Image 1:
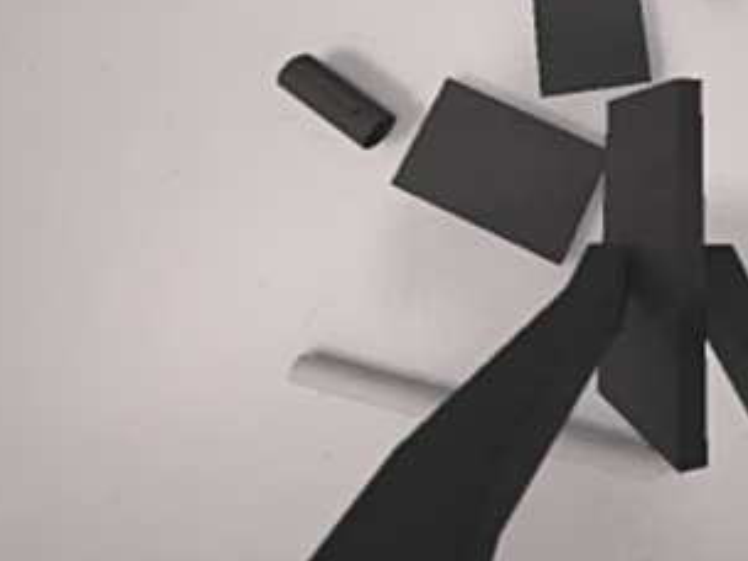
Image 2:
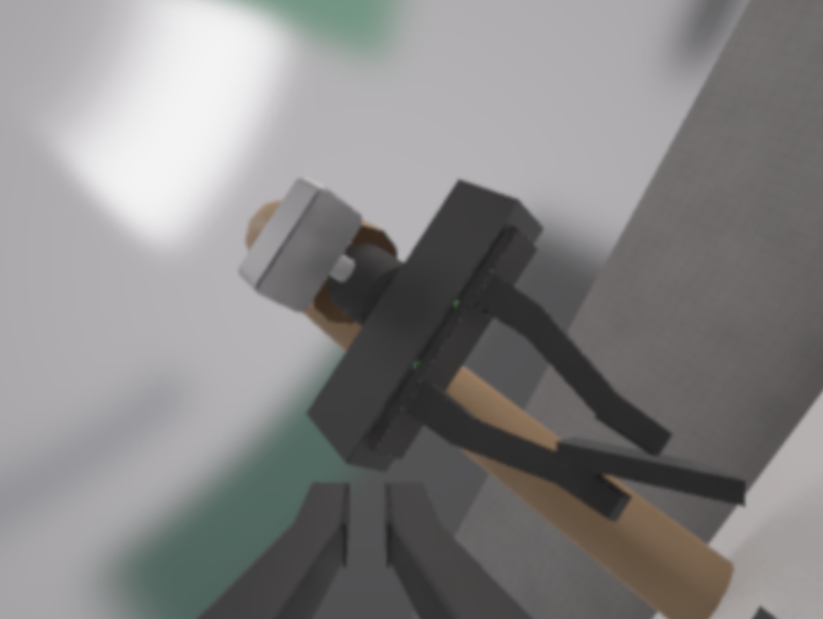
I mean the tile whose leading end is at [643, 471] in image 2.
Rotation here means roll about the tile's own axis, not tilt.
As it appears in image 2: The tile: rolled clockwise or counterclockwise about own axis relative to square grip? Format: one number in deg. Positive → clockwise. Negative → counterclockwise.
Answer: -26
